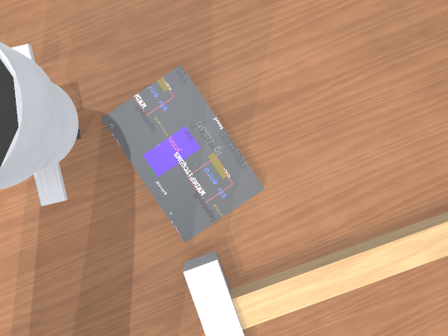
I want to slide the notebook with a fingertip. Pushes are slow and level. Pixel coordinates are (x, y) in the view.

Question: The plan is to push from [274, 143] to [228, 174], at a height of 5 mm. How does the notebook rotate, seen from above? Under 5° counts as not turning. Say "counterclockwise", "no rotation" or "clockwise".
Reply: clockwise
